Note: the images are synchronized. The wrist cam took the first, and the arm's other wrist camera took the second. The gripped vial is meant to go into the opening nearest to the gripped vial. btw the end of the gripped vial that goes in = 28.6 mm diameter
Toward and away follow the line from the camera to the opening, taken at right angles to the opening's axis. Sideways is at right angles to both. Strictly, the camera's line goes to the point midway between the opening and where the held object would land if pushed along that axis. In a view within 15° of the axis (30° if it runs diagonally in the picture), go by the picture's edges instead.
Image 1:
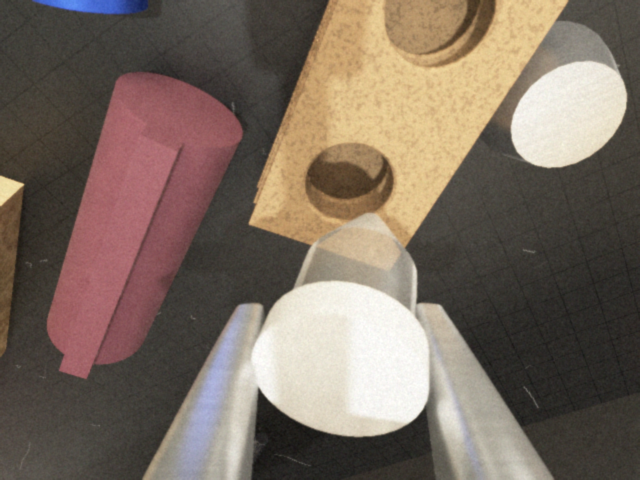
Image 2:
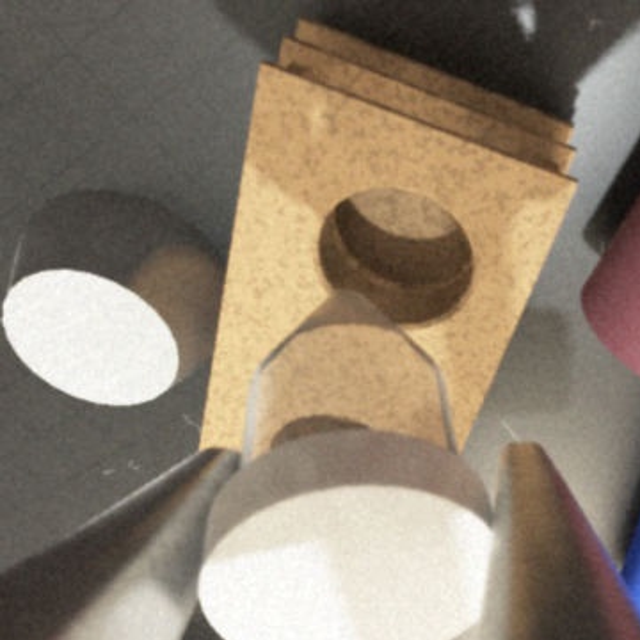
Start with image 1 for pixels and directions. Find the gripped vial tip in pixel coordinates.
[370, 223]
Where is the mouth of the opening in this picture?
[349, 186]
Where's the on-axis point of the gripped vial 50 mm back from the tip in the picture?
[344, 346]
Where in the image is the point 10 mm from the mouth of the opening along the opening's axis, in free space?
[351, 202]
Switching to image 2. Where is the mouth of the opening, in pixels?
[395, 262]
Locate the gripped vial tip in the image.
[346, 306]
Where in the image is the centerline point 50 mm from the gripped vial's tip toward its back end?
[356, 529]
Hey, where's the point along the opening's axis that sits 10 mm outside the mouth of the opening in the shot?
[387, 290]
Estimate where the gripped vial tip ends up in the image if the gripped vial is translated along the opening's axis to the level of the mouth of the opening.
[365, 252]
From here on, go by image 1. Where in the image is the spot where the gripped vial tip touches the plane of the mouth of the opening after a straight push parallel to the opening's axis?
[365, 191]
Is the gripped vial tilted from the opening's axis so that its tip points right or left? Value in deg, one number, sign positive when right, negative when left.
11
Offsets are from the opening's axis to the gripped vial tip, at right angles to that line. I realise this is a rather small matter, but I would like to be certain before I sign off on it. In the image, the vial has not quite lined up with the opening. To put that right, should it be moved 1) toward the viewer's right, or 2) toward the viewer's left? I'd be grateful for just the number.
2
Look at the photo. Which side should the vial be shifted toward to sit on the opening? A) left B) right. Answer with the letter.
A
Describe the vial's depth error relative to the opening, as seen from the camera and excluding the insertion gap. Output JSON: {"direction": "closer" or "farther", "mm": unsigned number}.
{"direction": "farther", "mm": 3.0}
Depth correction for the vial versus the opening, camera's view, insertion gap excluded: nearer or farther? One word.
nearer
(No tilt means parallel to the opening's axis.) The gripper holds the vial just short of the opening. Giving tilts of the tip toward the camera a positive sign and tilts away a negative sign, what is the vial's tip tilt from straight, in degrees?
-4°
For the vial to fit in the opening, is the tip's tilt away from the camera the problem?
Yes
